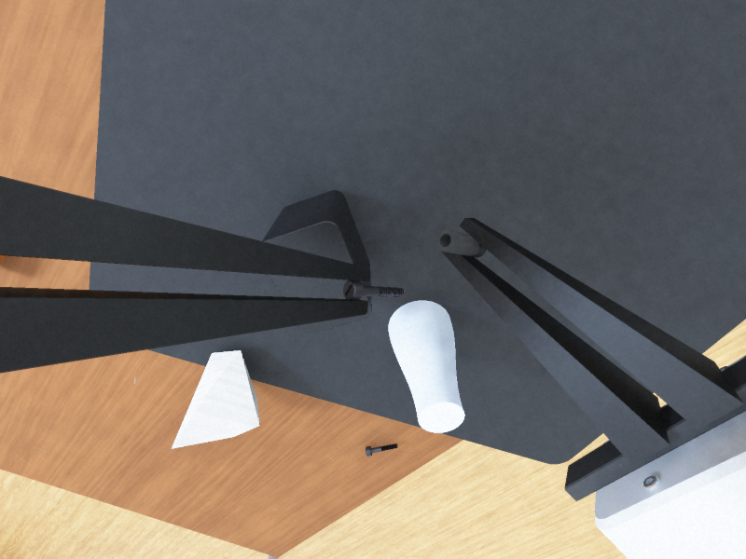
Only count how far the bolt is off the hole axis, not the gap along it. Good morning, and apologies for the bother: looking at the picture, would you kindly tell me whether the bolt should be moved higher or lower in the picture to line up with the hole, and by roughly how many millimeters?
Higher, by 23.4 mm
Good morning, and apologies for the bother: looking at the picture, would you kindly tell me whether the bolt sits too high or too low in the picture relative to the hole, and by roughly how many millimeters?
Too low, by 23.4 mm
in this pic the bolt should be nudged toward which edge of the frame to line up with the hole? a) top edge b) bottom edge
a
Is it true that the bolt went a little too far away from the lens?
Yes
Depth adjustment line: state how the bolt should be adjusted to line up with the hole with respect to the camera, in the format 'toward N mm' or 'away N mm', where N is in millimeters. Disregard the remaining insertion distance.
toward 12.5 mm
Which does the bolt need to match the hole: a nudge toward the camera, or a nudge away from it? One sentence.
It needs a nudge toward the camera.
